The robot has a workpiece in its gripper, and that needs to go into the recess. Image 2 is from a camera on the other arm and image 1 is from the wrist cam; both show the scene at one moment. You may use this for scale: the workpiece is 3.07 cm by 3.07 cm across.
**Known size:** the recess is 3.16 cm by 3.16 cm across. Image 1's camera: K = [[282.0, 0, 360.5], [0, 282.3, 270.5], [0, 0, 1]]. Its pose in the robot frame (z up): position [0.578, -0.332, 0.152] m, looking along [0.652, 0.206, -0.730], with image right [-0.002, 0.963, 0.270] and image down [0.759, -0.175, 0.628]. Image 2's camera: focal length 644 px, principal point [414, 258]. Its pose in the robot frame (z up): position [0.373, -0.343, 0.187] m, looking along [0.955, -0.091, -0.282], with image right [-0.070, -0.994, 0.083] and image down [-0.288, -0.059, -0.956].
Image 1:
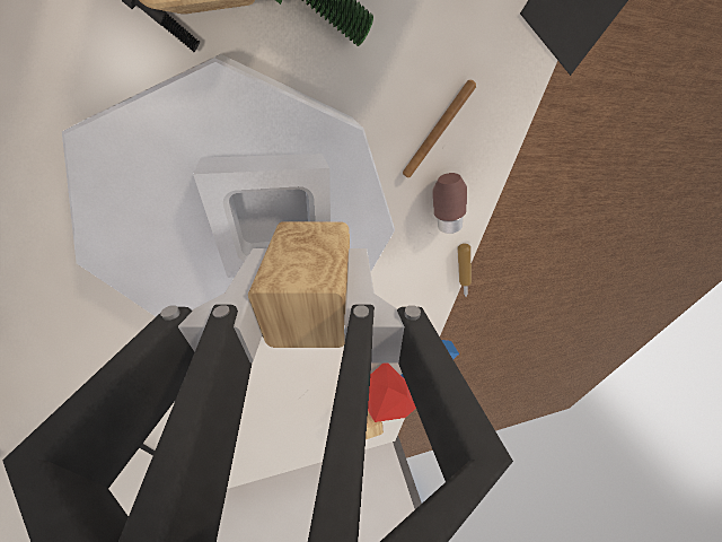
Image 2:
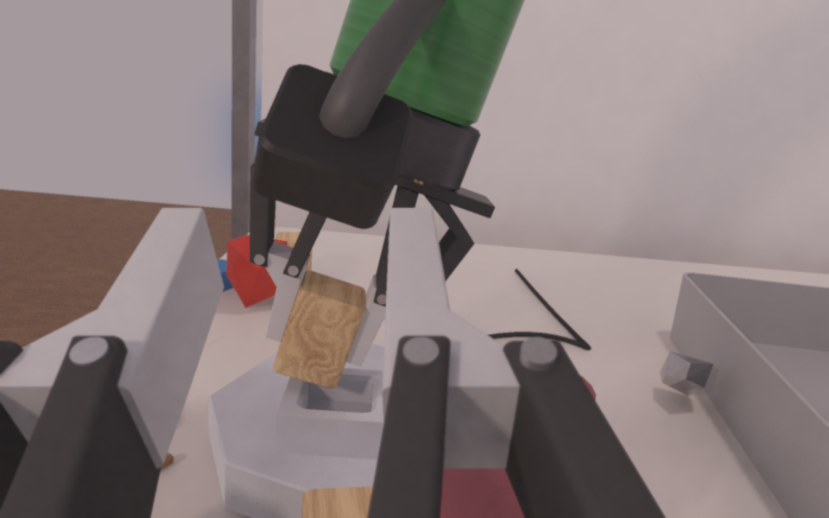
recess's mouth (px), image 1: [274, 227]
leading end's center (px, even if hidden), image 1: [316, 250]
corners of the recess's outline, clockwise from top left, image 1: [226, 195], [308, 190], [312, 252], [243, 260]
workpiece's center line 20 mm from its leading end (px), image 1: [310, 280]
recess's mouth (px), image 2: [339, 391]
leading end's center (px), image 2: [307, 366]
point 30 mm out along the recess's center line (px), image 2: [342, 332]
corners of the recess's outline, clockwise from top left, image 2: [309, 373], [374, 378], [371, 411], [299, 406]
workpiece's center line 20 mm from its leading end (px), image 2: [320, 329]
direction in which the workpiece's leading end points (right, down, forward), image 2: [-0.35, 0.90, 0.25]
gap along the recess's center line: 6.7 mm
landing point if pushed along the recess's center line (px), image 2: [306, 379]
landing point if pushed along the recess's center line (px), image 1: [313, 242]
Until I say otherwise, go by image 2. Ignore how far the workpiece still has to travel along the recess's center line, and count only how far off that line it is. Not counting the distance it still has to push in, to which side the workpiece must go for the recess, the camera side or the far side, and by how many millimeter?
To the camera side, 11.3 mm.
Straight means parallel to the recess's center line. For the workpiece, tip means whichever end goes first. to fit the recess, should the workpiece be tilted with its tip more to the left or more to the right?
right
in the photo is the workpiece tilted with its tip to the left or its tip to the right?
left
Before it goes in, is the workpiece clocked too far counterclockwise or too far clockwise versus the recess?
counterclockwise
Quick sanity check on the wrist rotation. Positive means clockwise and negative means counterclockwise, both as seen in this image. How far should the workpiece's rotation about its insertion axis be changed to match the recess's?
3.2°
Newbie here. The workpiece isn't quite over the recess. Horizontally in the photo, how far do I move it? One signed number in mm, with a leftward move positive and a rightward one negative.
-15.5 mm
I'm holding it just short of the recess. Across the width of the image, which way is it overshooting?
To the left.
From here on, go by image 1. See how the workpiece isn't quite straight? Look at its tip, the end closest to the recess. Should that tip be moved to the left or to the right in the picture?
Left
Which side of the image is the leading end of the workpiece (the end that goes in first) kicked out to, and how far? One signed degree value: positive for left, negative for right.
-15.7°
